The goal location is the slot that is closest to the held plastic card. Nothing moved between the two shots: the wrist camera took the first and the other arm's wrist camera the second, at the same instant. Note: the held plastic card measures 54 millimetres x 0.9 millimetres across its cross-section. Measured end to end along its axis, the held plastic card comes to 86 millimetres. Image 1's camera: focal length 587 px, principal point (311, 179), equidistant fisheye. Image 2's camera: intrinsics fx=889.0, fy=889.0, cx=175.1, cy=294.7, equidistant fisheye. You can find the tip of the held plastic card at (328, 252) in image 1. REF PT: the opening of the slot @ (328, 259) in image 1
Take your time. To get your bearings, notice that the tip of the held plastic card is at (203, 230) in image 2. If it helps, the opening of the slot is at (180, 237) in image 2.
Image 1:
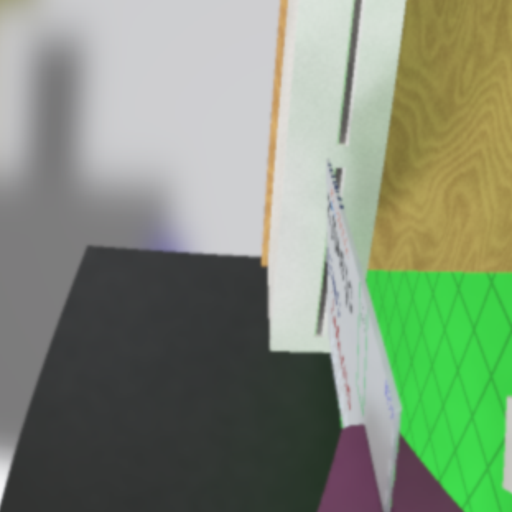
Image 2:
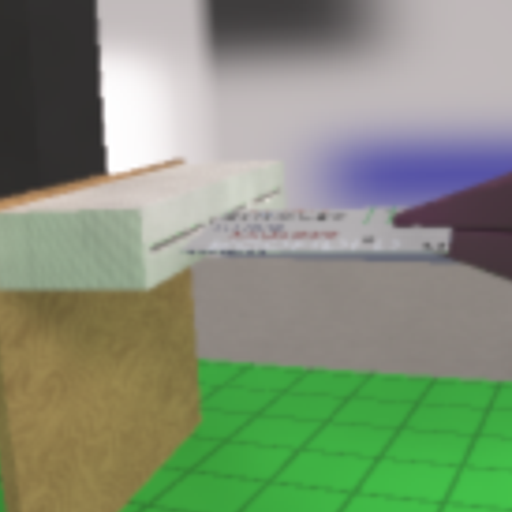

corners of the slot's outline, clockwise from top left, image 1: (335, 170), (342, 170), (322, 334), (316, 334)
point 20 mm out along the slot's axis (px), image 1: (336, 299)
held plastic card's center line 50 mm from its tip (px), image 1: (354, 377)
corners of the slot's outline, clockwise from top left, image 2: (151, 247), (204, 223), (204, 228), (152, 253)
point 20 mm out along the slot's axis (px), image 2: (235, 236)
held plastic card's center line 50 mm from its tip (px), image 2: (344, 228)
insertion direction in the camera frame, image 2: [-0.94, -0.01, 0.35]
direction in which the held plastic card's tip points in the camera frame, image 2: [-0.94, -0.01, 0.35]
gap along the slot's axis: 6.6 mm
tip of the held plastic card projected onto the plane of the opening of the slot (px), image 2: (185, 230)
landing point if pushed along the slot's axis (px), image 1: (326, 240)
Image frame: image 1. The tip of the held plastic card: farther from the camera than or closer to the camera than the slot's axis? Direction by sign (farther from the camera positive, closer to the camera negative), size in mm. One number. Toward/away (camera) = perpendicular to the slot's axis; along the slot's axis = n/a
-6.0
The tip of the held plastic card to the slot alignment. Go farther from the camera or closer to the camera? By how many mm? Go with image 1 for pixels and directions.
farther, 6.0 mm
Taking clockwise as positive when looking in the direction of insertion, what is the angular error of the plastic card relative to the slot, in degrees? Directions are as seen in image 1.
-6.5°
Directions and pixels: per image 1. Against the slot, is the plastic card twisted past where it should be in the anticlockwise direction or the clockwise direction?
anticlockwise
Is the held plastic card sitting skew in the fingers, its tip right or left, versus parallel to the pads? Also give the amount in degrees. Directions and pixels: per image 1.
0.0°
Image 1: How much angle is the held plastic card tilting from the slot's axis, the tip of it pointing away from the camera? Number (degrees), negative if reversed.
0.0
